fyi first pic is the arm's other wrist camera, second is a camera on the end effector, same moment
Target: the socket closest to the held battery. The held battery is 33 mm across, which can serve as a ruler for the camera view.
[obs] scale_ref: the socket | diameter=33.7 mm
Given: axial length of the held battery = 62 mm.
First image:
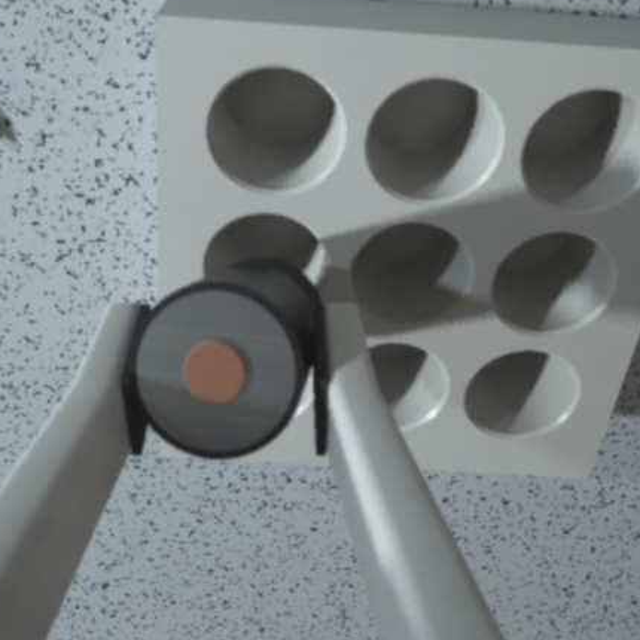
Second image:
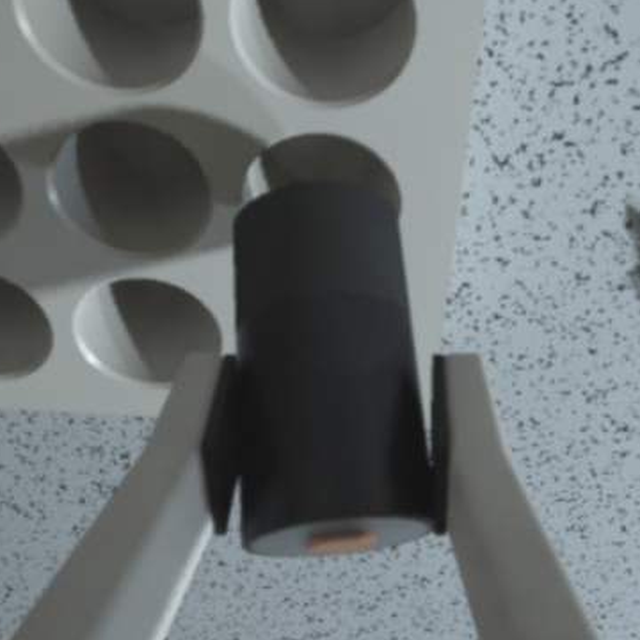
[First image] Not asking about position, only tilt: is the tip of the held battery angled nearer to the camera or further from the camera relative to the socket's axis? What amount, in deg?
Further, 26°
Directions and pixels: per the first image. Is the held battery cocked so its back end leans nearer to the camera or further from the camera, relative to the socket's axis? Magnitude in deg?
Nearer, 26°
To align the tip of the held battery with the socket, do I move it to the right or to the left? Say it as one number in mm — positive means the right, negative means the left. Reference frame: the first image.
0.5
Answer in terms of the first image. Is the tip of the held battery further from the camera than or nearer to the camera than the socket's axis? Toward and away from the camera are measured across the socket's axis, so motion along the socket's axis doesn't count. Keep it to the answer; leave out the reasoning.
Further
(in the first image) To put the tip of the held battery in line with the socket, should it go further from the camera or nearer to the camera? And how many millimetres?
Nearer, 5.5 mm
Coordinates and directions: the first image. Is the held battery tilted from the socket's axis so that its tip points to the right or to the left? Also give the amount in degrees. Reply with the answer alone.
Right, 8°
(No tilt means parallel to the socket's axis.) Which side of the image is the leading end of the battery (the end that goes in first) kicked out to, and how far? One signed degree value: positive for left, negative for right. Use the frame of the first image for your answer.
-8°
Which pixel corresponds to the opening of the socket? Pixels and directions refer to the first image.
(266, 268)
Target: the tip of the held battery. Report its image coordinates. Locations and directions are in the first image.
(262, 318)
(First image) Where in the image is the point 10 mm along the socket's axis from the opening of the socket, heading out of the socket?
(266, 288)
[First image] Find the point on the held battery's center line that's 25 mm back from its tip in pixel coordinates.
(247, 335)
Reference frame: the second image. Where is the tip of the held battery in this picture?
(316, 224)
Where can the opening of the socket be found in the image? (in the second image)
(319, 204)
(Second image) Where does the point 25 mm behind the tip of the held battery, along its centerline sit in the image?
(325, 340)
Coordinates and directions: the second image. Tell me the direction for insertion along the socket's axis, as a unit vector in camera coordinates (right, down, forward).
[0.00, -0.57, 0.82]
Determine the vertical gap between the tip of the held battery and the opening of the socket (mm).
16.3 mm
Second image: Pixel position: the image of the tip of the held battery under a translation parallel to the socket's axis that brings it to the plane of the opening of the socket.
(321, 182)
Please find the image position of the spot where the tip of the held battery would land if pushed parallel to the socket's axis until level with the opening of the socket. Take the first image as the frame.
(264, 284)
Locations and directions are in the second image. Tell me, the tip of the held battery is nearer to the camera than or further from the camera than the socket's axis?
Nearer
